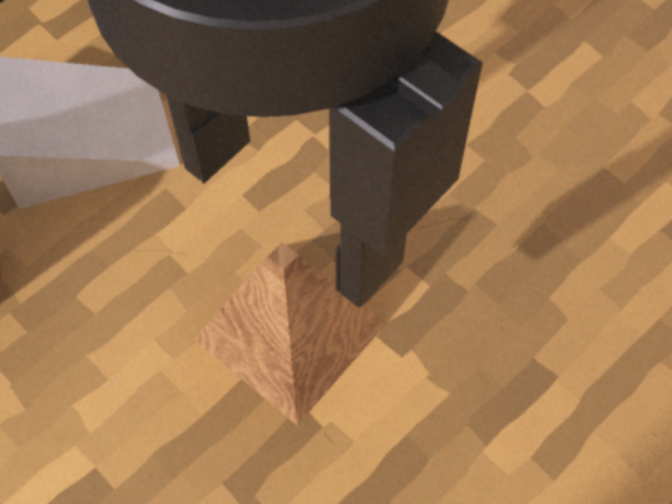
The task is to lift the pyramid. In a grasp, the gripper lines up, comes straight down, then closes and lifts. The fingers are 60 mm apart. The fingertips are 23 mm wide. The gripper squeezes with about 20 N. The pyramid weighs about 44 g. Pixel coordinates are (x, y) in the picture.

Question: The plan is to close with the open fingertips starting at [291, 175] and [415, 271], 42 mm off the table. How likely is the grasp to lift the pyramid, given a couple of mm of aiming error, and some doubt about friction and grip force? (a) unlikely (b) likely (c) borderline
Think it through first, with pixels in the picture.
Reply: Way in: clear.
Between the pads: nothing. They close 11 mm to the side of it.
Answer: a
